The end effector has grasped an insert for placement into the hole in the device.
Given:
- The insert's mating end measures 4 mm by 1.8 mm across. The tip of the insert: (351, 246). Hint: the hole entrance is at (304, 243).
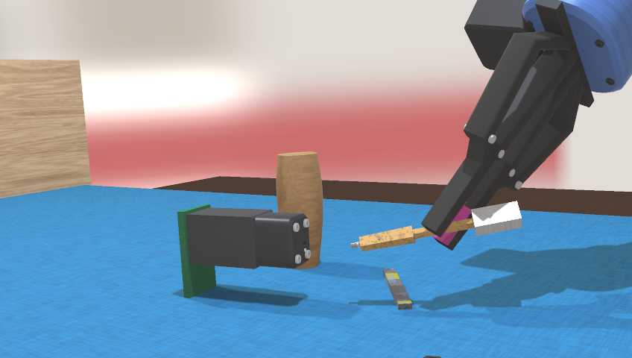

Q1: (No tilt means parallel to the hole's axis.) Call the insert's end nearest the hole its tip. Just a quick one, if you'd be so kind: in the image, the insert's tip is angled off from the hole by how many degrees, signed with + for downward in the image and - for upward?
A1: +14°
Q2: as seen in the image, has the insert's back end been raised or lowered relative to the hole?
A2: it's been raised.
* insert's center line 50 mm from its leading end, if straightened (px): (440, 251)
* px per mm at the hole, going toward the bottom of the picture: 1.8
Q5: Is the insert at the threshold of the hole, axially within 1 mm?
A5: no
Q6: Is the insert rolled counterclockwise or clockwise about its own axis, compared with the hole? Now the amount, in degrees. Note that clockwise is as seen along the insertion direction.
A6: Can't tell exactly from this view: probably between 90° clockwise and 26° clockwise. I'd look again from closer, or from another side.
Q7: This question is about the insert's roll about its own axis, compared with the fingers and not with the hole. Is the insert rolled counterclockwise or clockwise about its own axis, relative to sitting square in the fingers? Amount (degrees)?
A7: Unclear from this view: somewhere between 37° clockwise and 28° counterclockwise. I'd look again from closer, or from another side.
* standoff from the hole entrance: 0.0290 m
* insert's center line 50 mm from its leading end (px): (441, 228)
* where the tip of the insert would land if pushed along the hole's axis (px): (304, 243)
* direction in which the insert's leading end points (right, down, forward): [-0.96, 0.20, 0.20]
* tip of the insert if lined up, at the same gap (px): (351, 246)
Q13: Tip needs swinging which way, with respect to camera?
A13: Away from the camera.
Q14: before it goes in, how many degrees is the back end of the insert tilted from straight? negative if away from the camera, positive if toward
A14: -14°
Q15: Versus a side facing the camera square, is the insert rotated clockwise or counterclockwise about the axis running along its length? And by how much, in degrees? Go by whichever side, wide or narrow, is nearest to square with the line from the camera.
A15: Can't tell exactly from this view: somewhere between 83° clockwise and 19° clockwise. A closer look or another angle would help.
